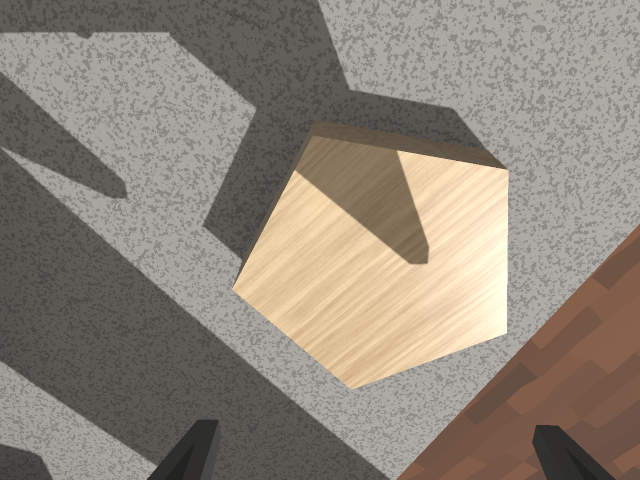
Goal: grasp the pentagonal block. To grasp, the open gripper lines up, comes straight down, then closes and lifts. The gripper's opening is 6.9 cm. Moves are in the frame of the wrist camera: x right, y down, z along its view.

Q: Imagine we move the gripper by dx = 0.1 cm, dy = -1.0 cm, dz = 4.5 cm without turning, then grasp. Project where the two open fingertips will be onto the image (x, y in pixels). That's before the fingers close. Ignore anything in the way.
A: (250, 342) and (473, 345)

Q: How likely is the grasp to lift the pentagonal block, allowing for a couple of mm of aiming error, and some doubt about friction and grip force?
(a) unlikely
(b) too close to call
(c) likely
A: a

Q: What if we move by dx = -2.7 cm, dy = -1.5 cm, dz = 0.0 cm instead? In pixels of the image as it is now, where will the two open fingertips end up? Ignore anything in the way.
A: (100, 359) and (412, 363)

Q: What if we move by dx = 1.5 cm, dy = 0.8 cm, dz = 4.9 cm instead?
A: (298, 395) and (517, 398)
